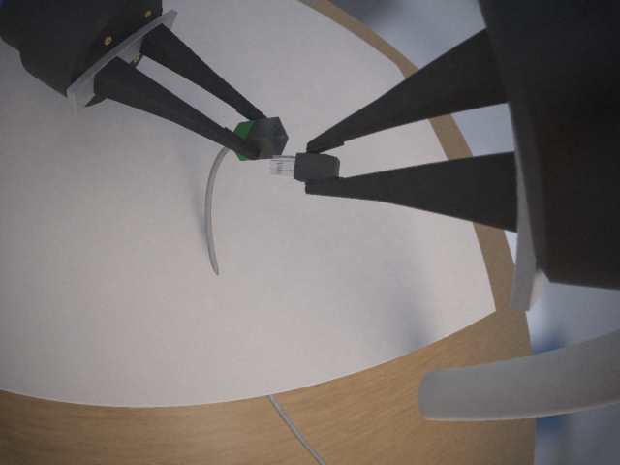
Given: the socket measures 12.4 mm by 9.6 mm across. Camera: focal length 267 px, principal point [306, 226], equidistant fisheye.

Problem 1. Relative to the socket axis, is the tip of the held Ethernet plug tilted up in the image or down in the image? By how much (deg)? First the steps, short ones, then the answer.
Tip at [273, 166]
30 mm back along its center line: [324, 169]
If it were straight, that would be at [323, 164]
The difference has a component of 4.9 px down in the image
At about 1.86 px/mm, that's 4.9 / 1.86 = 2.6 mm
Its back end leans asin(2.6 / 30) = 5° that way, so its tip points up in the image
Answer: 5° up

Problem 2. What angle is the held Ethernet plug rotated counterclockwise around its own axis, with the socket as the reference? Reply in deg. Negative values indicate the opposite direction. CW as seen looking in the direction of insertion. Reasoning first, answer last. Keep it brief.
Across its tip, its midline runs from [272, 175] to [274, 156]
Matched to the socket, that would run from [270, 173] to [276, 158]
So it's rolled about 31° counterclockwise
Answer: 31

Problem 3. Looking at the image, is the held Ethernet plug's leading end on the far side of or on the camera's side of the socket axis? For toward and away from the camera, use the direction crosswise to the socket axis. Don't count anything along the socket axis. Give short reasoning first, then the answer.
Tip at [273, 166], socket at [278, 137]
Gap along the axis ≈ 0.8 mm
Pushed straight in, it lands at [272, 166]
Its miss has a component of 8.2 px towards the camera
Scale that way ≈ 0.84 px/mm
Offset = 8.2 / 0.84 = 9.8 mm
Answer: camera's side

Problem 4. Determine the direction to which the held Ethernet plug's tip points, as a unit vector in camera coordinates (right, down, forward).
[-0.95, -0.13, 0.29]

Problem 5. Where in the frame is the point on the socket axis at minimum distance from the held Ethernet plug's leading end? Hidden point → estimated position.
[279, 137]
